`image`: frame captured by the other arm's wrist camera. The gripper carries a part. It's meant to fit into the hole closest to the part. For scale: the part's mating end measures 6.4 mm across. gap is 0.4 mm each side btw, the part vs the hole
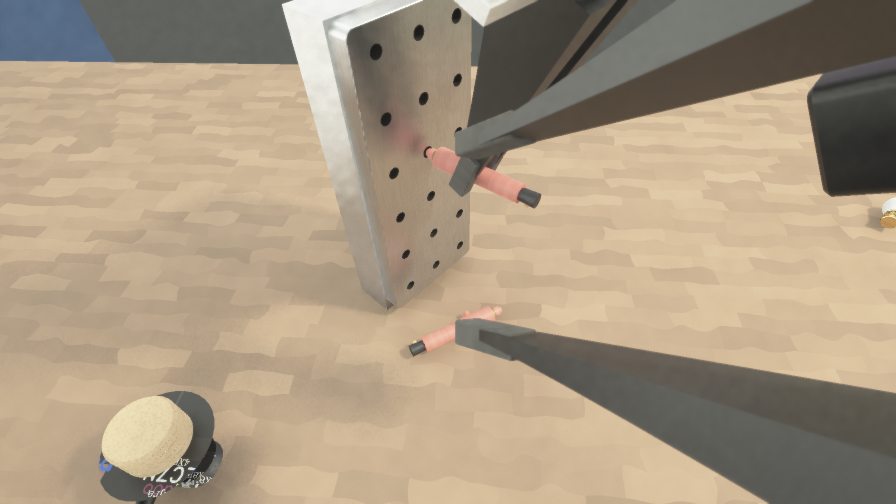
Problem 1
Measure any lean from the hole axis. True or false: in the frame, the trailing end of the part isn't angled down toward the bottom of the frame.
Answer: True

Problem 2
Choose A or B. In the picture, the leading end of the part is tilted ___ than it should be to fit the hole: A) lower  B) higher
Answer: A

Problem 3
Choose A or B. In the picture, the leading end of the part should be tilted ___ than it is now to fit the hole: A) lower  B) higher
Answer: B

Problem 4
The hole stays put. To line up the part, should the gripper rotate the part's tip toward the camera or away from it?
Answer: Rotate the tip 4° away from the camera.

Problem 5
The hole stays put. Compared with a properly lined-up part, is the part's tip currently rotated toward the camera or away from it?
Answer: The tip is rotated 4° toward the camera.

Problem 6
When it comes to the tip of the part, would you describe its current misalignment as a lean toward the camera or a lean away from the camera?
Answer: Toward
